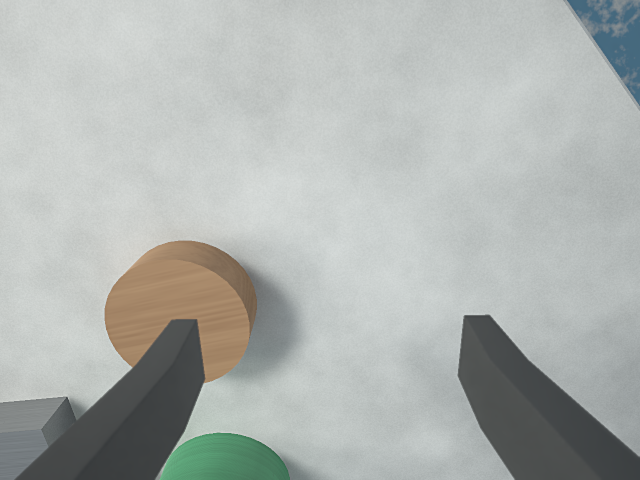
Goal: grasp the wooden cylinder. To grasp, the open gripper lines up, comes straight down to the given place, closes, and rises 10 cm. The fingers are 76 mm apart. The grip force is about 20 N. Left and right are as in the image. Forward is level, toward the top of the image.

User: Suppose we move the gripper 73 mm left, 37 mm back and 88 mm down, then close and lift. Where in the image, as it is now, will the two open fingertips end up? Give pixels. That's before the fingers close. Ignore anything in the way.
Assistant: (109, 310) and (258, 308)

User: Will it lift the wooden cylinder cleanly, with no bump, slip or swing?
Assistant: Yes

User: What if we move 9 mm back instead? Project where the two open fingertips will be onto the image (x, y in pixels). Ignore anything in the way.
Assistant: (205, 375) and (458, 372)

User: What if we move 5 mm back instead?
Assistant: (203, 363) and (458, 360)
